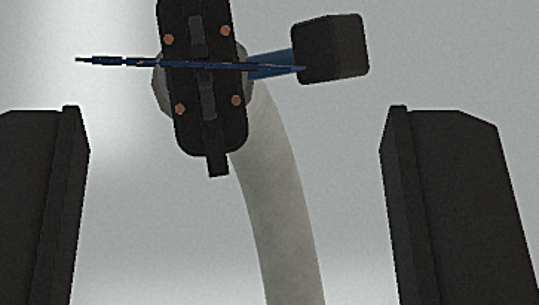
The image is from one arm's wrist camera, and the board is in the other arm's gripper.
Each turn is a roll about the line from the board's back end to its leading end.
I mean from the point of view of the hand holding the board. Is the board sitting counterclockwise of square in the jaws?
yes
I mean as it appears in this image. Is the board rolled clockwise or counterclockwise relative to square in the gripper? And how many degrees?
12 degrees clockwise
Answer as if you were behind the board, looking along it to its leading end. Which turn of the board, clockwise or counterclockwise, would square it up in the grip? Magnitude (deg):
12 degrees clockwise
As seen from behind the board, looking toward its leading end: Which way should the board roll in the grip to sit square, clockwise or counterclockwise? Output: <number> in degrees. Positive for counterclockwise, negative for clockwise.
-12
